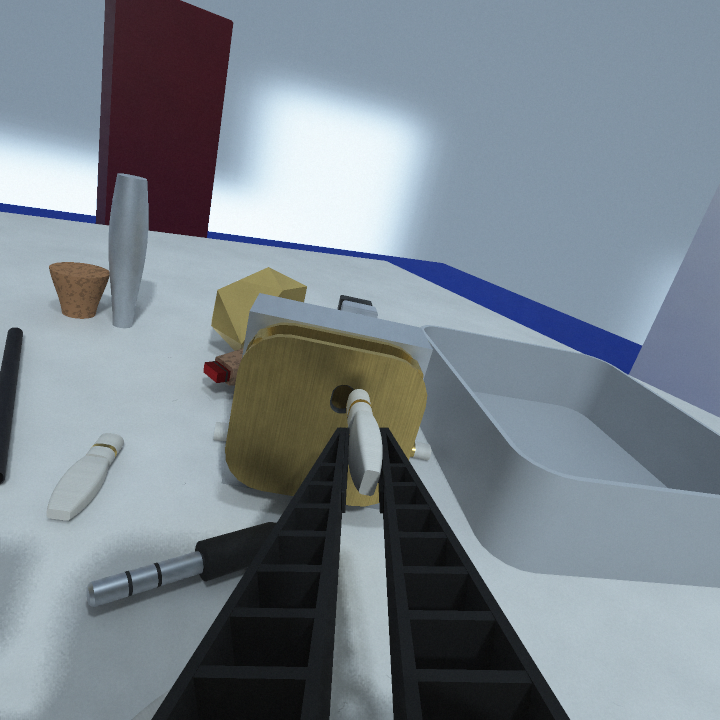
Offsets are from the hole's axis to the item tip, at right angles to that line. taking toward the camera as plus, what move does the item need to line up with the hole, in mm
-1.8 mm
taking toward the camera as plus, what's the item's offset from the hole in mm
+1.8 mm
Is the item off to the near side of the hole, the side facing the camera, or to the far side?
near
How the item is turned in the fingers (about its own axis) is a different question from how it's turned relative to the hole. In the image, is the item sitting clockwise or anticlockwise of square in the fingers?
clockwise
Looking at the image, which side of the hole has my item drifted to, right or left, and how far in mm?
Right, 4.7 mm
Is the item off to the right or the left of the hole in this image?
The right
